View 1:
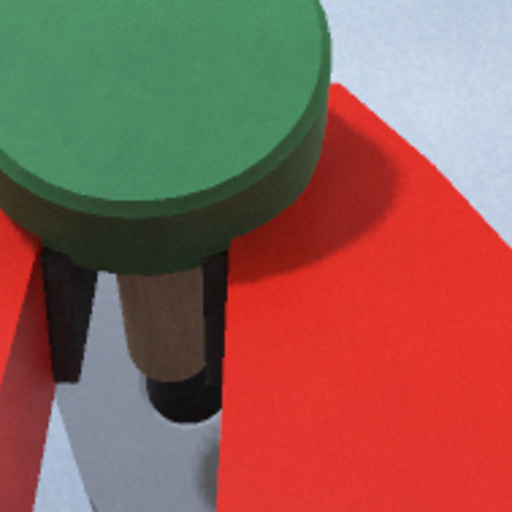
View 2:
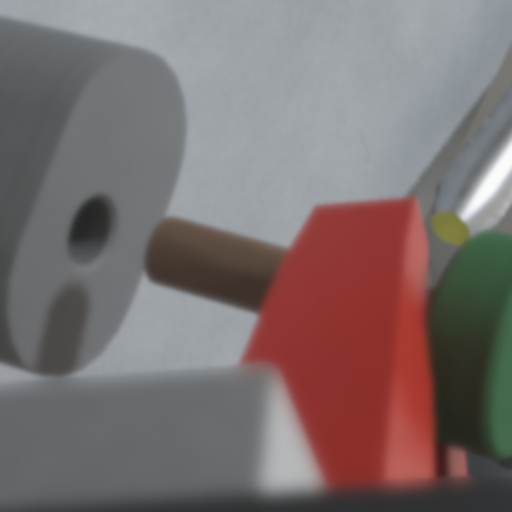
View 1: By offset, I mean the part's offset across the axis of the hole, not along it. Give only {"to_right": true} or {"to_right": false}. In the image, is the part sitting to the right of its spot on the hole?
{"to_right": false}
